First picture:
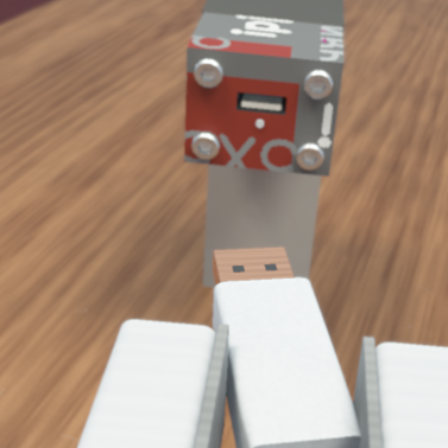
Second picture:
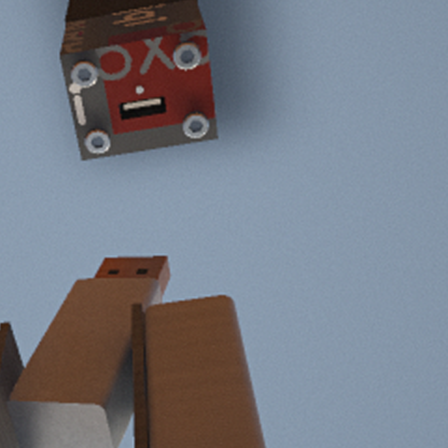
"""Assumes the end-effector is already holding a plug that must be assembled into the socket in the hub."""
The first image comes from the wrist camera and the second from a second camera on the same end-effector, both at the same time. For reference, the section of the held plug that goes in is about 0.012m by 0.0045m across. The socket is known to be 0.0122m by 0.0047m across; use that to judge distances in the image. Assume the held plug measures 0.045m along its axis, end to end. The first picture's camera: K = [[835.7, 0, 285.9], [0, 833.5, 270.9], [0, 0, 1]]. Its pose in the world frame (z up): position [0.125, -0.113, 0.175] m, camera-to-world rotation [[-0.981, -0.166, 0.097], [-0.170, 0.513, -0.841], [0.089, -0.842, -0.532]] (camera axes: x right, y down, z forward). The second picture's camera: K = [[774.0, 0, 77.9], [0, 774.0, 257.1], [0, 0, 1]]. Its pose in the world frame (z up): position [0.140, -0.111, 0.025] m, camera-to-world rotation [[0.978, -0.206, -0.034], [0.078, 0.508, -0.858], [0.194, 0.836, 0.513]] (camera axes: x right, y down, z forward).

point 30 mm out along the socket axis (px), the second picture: [145, 155]
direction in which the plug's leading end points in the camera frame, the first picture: [-0.19, -0.60, 0.78]

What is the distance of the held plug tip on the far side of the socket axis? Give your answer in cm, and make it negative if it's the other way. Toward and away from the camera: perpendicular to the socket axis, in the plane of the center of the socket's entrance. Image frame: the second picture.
+0.15

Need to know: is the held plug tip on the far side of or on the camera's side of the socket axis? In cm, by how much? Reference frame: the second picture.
0.15 cm to the far side
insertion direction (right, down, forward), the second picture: [0.05, -0.53, 0.85]
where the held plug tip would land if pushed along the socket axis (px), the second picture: [132, 114]
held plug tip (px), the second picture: [137, 266]
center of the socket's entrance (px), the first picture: [261, 103]

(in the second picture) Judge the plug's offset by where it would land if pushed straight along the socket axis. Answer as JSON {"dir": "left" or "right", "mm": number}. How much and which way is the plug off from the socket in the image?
{"dir": "left", "mm": 2.9}

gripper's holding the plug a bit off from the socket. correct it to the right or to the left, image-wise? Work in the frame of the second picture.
to the right

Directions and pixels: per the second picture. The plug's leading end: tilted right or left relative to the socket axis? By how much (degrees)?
15° right

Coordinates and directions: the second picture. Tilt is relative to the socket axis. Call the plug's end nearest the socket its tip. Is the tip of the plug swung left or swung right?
It's swung right.
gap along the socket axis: 7.48 cm
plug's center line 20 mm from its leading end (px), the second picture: [108, 328]
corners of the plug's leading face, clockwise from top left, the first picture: [213, 249], [284, 246], [282, 267], [212, 271]
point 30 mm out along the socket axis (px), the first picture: [251, 153]
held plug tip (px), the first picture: [248, 258]

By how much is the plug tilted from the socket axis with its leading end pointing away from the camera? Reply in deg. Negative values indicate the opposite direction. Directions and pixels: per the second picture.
+3

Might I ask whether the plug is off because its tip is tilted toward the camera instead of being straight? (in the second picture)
No
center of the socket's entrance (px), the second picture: [142, 108]
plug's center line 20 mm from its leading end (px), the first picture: [269, 337]
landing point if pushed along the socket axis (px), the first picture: [274, 100]
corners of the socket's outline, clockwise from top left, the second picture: [118, 103], [164, 95], [166, 112], [121, 120]
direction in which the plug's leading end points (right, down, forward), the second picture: [0.30, -0.49, 0.82]

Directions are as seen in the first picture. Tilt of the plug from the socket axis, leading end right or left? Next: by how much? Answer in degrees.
15° left

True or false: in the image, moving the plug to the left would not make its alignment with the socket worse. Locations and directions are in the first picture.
True

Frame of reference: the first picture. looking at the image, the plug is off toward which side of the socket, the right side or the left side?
the right side
